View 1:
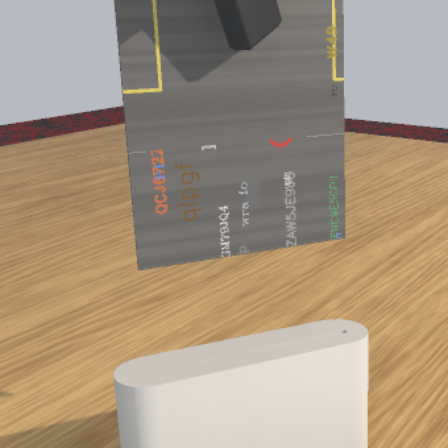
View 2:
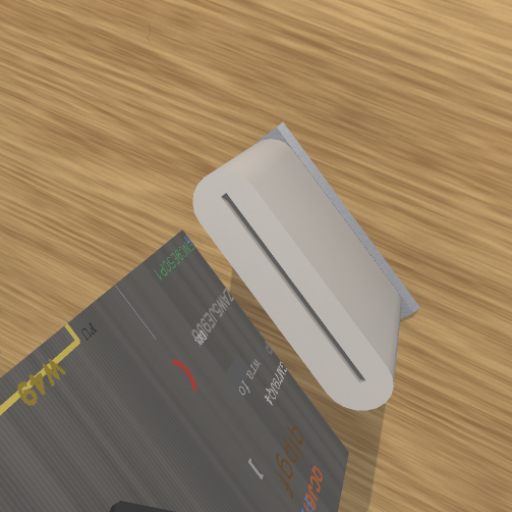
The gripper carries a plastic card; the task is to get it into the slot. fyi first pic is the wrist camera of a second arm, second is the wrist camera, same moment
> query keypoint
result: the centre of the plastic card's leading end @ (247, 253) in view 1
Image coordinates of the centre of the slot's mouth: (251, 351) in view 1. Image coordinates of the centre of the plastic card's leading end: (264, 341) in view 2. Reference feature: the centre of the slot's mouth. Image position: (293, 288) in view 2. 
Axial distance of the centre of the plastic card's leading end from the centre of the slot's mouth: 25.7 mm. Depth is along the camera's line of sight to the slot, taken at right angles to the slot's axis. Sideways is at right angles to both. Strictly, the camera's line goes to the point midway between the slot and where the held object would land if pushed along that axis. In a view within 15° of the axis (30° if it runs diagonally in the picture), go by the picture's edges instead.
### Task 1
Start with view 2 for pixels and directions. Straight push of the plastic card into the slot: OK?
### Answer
Yes. It's lined up and straight, so guide it straight in.

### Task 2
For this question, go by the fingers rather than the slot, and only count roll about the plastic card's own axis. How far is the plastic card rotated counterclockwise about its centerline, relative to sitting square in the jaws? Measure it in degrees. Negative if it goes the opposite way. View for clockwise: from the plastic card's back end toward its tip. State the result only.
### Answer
-30
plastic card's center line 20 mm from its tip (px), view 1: (243, 172)
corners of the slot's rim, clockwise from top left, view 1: (147, 371), (342, 330), (345, 332), (148, 374)
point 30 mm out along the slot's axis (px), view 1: (246, 236)
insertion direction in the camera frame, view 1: [0.04, 0.97, 0.24]
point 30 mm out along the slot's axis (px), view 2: (259, 352)
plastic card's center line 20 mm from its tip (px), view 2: (233, 401)
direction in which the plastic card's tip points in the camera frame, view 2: [0.40, -0.32, 0.86]
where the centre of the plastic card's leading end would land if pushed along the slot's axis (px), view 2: (292, 288)
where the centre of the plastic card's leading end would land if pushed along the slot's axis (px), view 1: (251, 350)

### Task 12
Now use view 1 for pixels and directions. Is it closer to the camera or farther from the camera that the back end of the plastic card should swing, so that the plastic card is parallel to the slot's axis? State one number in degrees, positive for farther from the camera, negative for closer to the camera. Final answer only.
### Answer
0

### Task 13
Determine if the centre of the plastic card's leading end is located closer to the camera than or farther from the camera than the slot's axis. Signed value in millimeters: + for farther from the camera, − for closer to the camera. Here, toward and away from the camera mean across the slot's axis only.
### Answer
0.2
